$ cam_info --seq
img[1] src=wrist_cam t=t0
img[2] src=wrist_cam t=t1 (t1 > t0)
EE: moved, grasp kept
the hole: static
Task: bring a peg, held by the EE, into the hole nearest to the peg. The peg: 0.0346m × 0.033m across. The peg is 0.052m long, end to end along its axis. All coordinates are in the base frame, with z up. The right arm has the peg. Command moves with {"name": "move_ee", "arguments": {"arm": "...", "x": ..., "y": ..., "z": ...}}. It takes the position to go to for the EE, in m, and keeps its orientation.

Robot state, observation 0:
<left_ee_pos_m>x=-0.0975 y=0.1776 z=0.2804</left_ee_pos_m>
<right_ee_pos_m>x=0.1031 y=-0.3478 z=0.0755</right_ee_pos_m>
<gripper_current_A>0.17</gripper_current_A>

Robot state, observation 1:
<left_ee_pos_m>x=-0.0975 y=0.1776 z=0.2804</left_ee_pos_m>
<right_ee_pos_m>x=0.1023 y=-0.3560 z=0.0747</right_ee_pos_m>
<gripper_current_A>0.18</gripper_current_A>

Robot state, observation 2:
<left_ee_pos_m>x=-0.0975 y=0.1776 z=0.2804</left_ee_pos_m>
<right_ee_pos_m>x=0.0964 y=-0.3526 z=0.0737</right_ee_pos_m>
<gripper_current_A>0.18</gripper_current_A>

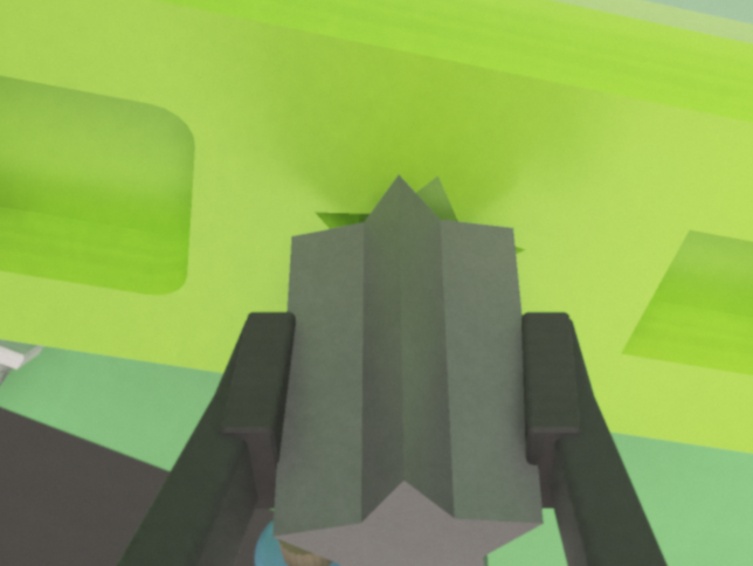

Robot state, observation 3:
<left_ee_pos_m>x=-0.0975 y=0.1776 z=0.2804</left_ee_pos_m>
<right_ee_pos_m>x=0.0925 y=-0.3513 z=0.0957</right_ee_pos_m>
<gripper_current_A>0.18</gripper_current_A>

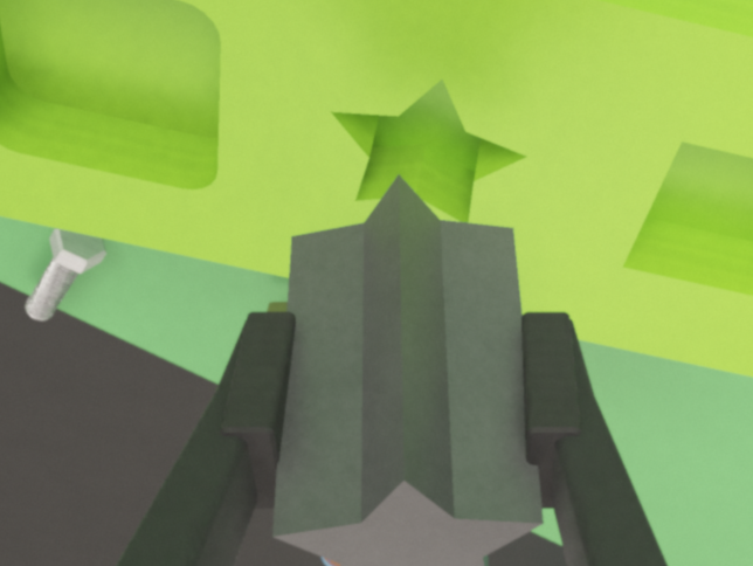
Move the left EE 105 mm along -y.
{"name": "move_ee", "arguments": {"arm": "left", "x": -0.0975, "y": 0.0726, "z": 0.2804}}
